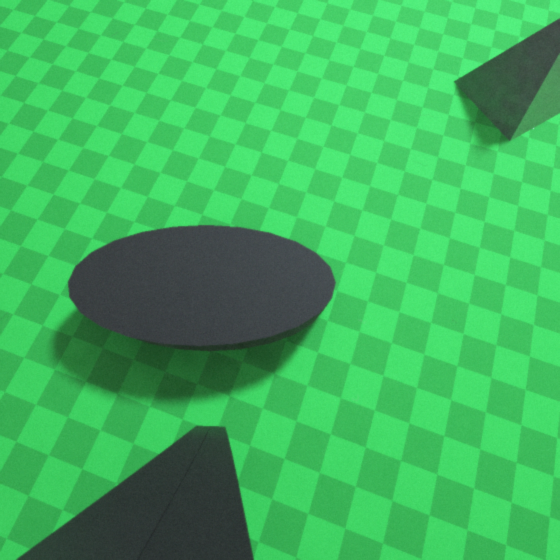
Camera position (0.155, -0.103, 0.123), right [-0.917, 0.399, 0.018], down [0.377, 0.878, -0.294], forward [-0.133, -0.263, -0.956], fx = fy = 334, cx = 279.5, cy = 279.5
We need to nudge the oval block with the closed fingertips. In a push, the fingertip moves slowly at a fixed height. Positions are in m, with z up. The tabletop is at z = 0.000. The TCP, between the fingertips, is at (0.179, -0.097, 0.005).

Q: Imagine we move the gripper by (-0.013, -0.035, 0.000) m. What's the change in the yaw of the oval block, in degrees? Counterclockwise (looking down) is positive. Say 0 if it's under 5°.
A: 0
